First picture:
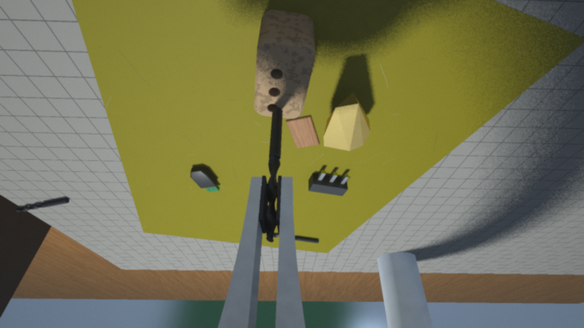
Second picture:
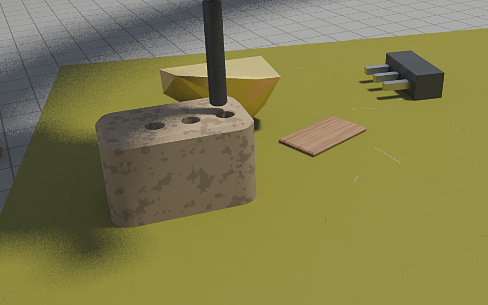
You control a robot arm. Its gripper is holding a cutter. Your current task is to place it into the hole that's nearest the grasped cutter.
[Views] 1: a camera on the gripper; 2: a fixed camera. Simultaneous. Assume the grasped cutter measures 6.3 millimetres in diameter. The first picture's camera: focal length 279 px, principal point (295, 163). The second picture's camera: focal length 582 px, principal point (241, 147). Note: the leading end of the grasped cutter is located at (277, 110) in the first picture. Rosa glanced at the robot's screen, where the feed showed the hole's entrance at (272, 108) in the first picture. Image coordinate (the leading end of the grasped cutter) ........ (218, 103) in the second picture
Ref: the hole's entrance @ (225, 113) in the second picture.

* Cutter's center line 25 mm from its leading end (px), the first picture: (275, 142)
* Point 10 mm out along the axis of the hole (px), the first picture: (271, 120)
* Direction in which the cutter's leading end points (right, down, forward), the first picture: [0.00, -0.80, 0.59]
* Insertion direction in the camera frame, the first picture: [0.00, -0.80, 0.59]
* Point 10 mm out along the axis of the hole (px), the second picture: (223, 86)
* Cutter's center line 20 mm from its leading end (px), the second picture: (214, 47)
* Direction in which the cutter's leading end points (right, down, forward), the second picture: [0.04, 0.89, 0.45]
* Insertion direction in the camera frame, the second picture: [0.04, 0.89, 0.45]
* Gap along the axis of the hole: 2.8 mm
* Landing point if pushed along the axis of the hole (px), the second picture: (219, 111)
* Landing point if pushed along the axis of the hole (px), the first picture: (277, 107)

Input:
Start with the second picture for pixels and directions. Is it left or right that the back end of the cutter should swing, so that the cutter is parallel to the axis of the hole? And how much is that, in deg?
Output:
0°

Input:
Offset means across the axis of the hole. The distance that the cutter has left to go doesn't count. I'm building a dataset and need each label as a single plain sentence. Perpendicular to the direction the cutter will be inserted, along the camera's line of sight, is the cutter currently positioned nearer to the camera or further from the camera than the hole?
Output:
It is positioned further from the camera.

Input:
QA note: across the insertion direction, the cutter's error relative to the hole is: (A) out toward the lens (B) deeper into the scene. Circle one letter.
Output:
B

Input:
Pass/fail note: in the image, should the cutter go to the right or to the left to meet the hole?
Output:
To the right
